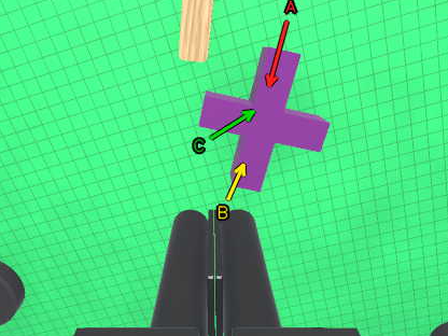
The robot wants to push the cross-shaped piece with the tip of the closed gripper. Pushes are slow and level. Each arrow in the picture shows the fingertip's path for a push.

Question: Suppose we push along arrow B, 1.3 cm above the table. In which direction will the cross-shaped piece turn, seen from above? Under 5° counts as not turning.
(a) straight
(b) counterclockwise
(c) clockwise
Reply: a

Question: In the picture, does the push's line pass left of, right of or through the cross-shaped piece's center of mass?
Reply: Through it

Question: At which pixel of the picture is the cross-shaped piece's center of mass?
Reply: (261, 120)

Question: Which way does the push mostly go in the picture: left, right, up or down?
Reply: up
